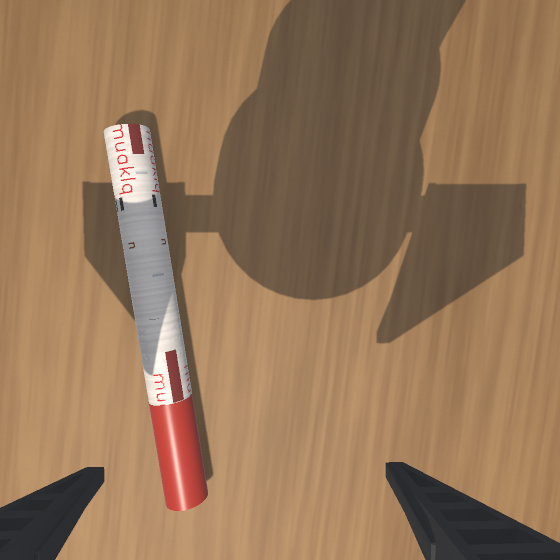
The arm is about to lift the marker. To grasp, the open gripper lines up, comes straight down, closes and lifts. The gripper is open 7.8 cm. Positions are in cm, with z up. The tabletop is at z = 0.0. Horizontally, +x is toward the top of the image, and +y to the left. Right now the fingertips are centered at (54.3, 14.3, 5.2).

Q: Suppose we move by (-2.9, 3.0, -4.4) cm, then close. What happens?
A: It's held firmly, and lifts cleanly.
